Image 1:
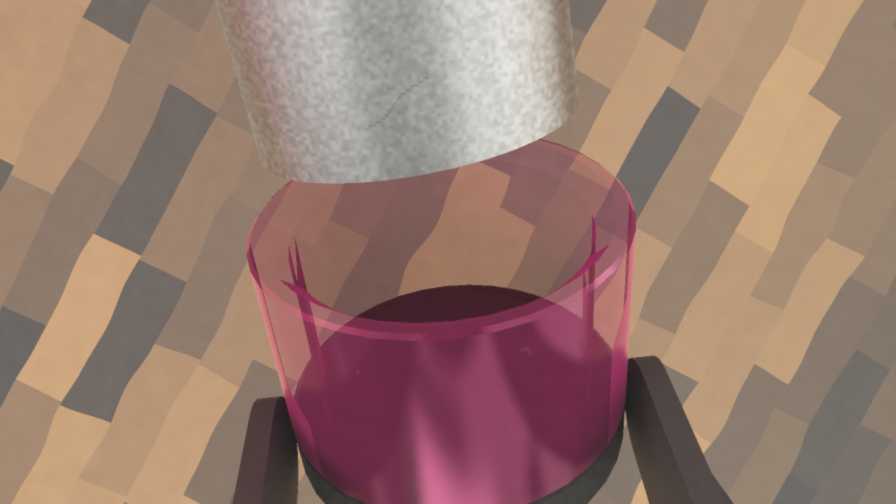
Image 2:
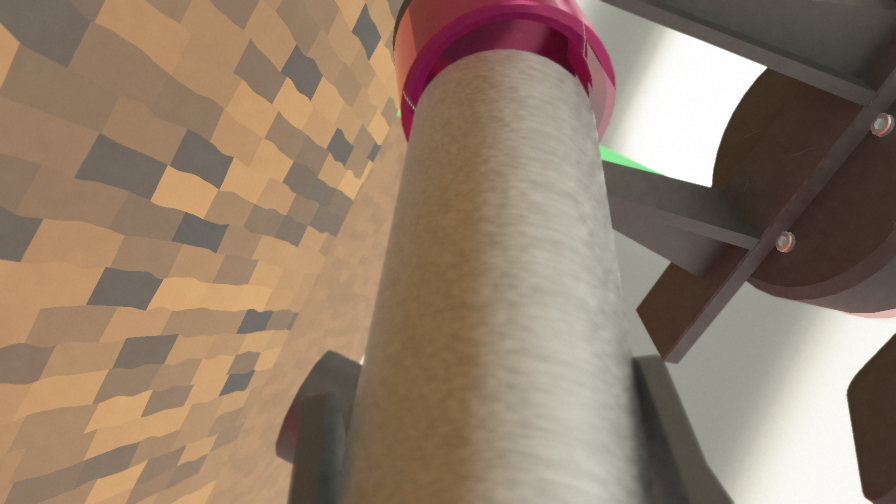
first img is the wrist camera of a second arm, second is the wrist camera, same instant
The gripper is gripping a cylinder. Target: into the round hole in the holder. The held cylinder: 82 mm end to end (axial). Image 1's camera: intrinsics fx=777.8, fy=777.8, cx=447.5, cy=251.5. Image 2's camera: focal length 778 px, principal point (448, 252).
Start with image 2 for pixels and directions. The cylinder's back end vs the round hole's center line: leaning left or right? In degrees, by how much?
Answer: Left, 10°
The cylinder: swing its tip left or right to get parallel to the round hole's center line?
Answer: Left
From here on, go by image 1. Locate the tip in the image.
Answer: (418, 122)
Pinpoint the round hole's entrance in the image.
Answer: (439, 211)
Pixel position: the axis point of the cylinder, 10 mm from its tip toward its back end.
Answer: (397, 16)
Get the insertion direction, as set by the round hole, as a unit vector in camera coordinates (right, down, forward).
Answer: [0.08, 0.83, 0.55]
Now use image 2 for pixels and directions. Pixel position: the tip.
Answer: (503, 134)
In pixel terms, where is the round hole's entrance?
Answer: (509, 108)
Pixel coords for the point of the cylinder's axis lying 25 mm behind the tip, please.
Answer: (500, 225)
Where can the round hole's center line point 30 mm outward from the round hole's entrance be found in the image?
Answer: (543, 205)
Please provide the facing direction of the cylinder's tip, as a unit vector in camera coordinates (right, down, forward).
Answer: [0.07, -0.63, 0.77]
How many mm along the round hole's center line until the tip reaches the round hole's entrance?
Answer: 8.8 mm
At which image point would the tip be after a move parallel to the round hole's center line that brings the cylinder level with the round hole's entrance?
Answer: (495, 109)
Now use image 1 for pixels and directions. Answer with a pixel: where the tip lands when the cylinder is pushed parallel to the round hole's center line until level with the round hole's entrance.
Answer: (427, 202)
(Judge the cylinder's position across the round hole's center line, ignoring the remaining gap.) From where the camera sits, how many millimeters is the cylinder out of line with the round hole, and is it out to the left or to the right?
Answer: 1.1 mm, to the left
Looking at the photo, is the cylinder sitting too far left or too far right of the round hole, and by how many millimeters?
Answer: Too far left, 1.1 mm
